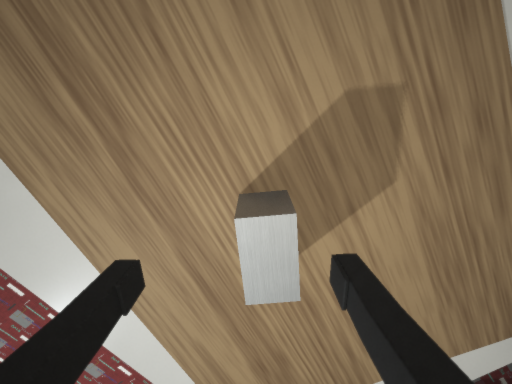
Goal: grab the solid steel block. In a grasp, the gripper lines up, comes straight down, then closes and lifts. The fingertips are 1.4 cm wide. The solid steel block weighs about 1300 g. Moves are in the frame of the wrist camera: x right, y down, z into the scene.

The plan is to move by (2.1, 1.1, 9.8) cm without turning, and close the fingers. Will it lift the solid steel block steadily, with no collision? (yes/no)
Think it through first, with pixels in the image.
Open fingertips: (223, 246) and (318, 243)
Their height above the table: 2.6 cm
Way in: clear.
The fingers overlap it by 2.7 cm from their tips.
Width at the pads: 4.2 cm
Once gripped, the pads press on it head-on.
Weight: about 1300 g
Center of mass: (267, 243), 0.3 cm horizontally from the middle of where it's gripped
The pads can hold that.
Answer: yes

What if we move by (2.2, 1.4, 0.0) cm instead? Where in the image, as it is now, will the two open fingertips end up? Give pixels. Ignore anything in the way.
(194, 306) and (382, 302)

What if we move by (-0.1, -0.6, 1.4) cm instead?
(154, 249) and (319, 245)

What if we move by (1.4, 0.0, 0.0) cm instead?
(177, 272) and (364, 267)
